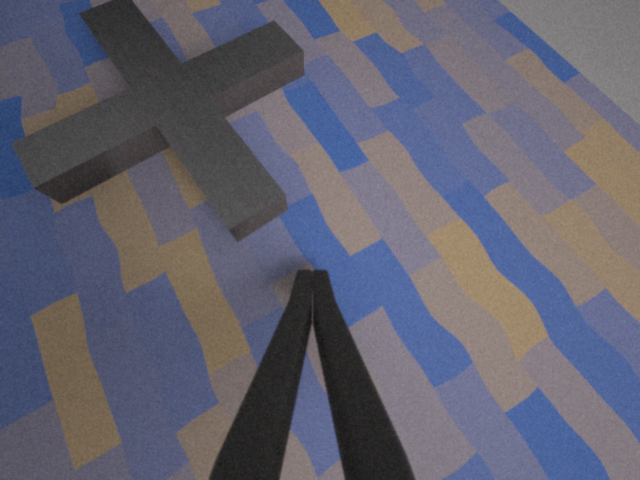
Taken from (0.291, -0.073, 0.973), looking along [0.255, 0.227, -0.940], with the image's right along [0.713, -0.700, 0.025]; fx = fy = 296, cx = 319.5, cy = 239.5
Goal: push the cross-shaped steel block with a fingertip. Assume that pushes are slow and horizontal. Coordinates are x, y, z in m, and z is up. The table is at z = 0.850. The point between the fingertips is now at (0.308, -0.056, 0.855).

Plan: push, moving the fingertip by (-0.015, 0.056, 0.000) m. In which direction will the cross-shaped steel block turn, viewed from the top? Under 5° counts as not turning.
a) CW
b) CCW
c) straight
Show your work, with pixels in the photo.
The push goes from (312, 283) to (195, 215).
In the photo, it goes mostly left.
The center of mass is at (176, 104). Projected to the push's height, it's at (178, 108).
The push's line passes below the center of mass.
Pushing left, below the center of mass, turns it clockwise.
Answer: a

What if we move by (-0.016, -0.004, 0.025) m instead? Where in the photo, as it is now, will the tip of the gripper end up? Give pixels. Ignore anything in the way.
(281, 311)
